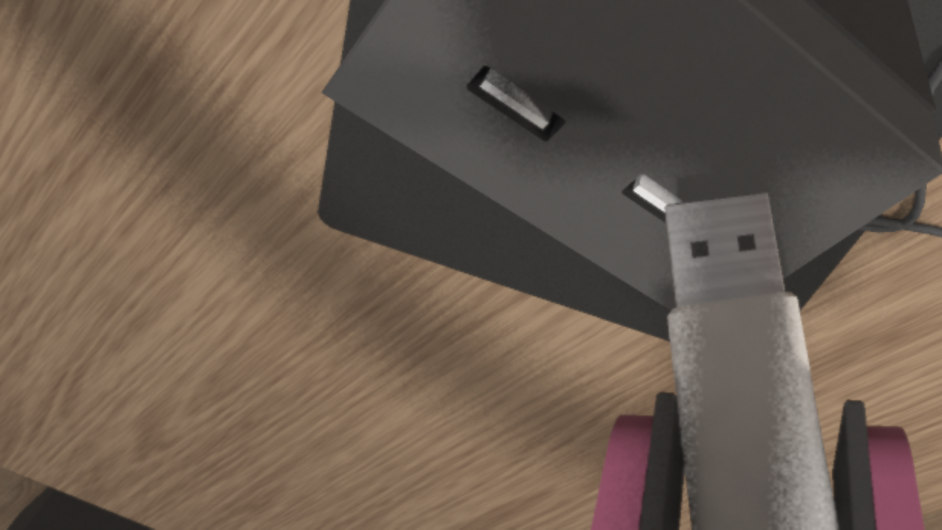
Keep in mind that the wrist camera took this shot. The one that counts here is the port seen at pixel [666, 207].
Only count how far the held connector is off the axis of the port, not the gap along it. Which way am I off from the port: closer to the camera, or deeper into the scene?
Closer to the camera.
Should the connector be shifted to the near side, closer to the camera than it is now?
No
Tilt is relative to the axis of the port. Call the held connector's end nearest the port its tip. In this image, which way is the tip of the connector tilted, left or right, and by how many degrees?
Left, 16 degrees
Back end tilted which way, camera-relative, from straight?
Away from the camera.
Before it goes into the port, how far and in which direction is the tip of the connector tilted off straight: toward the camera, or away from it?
29° toward the camera
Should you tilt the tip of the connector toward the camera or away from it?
away
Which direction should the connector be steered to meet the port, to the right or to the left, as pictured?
It should be steered to the left.
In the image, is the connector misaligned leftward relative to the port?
No
